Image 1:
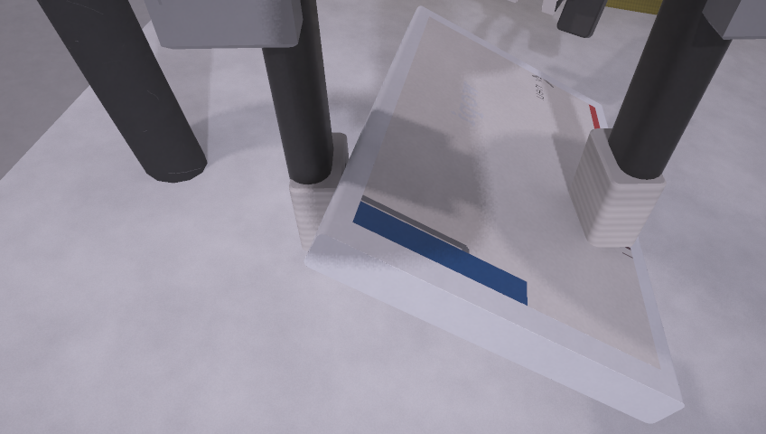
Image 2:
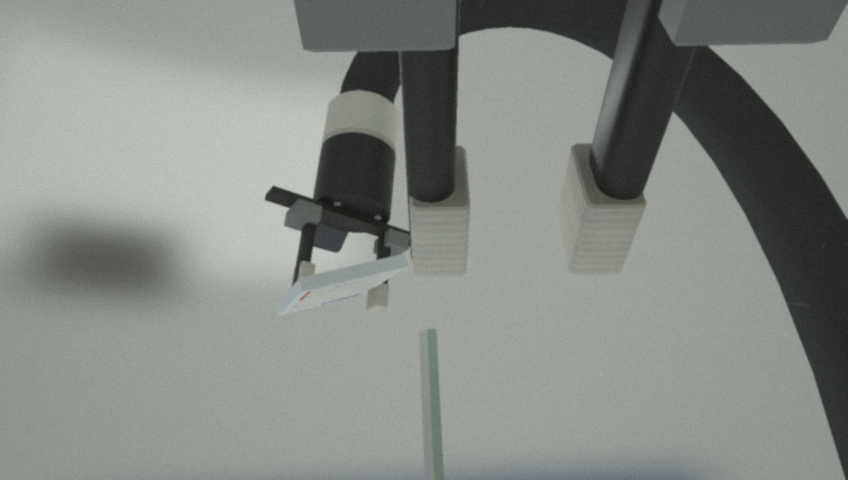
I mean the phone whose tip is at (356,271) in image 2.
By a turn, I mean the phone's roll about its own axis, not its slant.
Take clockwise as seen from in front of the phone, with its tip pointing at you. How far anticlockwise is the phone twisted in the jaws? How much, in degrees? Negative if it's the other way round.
26

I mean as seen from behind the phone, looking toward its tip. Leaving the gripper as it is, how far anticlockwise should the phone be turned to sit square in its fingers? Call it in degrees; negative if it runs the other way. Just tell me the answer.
26

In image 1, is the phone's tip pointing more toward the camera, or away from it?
Away

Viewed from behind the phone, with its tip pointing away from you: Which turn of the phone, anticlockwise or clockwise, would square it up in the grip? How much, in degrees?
26° anticlockwise
